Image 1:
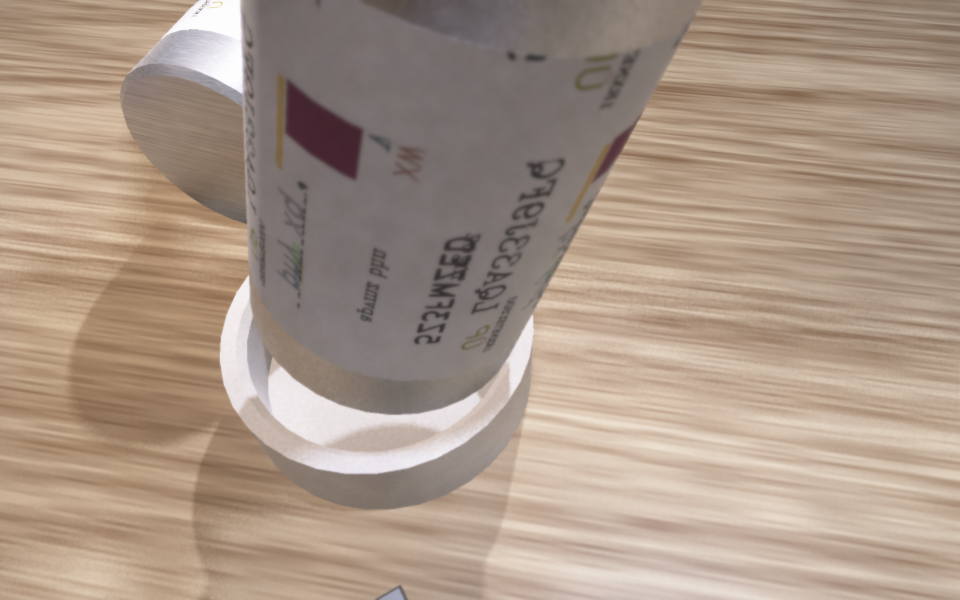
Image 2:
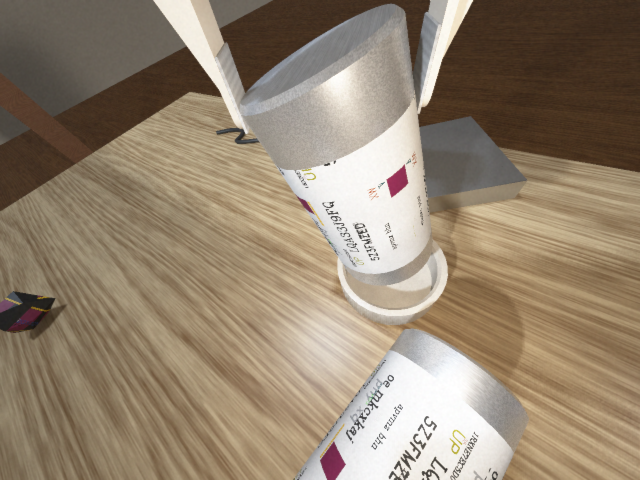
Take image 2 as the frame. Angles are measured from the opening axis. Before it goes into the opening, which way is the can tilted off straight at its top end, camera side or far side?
Far side
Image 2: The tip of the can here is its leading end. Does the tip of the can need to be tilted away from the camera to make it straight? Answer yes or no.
yes
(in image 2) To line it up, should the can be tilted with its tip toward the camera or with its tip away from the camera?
Tilt it 2° with its tip away from the camera.
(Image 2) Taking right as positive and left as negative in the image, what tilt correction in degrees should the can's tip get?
-16°
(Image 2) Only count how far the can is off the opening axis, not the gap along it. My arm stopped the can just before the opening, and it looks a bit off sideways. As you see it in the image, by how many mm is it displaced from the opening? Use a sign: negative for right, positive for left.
+5 mm
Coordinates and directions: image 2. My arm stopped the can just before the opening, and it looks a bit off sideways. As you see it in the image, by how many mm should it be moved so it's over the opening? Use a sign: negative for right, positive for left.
-5 mm
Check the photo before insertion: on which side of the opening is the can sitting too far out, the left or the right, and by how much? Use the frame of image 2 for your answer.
The left, 5 mm
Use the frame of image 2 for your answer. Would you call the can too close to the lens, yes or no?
No
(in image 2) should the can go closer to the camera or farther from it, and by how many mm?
closer to the camera, 4 mm
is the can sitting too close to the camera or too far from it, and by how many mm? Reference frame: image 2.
too far from the camera, 4 mm
